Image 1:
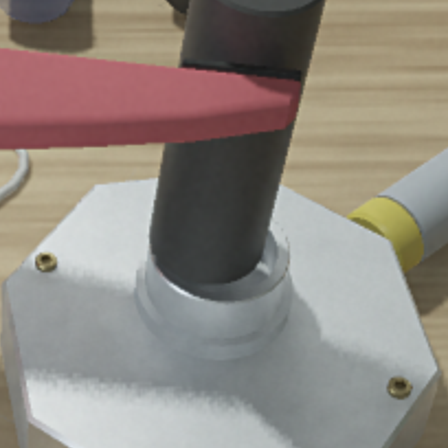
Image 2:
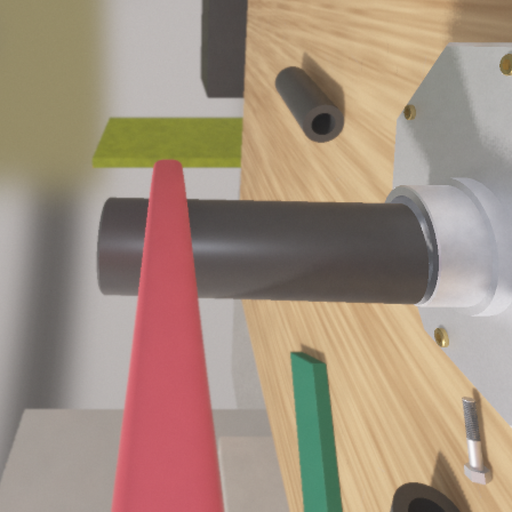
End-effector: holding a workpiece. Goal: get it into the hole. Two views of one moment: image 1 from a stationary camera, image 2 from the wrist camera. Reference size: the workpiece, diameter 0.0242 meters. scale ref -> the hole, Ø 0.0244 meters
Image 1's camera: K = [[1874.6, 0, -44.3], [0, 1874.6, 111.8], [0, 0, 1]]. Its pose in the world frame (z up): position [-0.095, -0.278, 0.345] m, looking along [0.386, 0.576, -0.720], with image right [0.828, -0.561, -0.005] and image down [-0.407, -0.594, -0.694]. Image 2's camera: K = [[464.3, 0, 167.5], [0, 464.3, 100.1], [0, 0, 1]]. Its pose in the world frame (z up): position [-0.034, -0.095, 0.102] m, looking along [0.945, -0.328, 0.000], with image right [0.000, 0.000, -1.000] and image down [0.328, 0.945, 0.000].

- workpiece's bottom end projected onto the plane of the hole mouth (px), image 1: (205, 245)
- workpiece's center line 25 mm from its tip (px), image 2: (303, 249)
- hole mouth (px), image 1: (219, 247)
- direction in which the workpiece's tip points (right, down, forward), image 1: [-0.04, 0.69, 0.72]
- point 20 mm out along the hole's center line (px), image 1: (229, 184)
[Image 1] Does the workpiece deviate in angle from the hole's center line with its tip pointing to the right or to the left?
left
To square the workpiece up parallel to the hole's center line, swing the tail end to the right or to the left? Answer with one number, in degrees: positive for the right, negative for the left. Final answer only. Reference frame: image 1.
-2.6
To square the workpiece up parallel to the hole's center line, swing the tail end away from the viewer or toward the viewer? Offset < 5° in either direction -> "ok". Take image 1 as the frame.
ok
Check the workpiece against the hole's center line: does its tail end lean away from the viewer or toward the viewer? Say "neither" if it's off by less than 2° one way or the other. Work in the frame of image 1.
neither
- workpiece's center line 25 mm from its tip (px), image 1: (223, 159)
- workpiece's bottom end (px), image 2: (404, 252)
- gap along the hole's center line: 1.9 mm
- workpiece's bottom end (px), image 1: (206, 239)
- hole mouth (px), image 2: (406, 243)
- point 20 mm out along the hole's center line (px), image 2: (328, 243)
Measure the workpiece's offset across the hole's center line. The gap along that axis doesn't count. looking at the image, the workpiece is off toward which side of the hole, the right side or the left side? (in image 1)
the left side
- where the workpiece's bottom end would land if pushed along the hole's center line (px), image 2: (411, 252)
